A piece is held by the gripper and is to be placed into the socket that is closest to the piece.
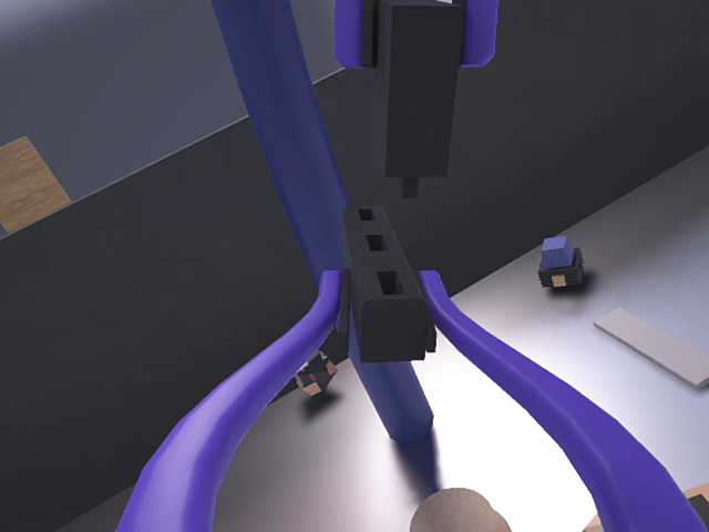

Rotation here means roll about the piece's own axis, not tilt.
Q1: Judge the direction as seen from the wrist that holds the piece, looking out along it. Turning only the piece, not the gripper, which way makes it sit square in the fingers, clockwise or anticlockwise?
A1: Clockwise

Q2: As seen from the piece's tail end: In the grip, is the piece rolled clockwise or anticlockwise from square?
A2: Anticlockwise

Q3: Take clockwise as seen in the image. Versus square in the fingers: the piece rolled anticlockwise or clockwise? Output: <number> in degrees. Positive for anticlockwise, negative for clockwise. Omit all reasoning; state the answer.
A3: 20

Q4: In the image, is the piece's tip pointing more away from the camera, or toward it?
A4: Away
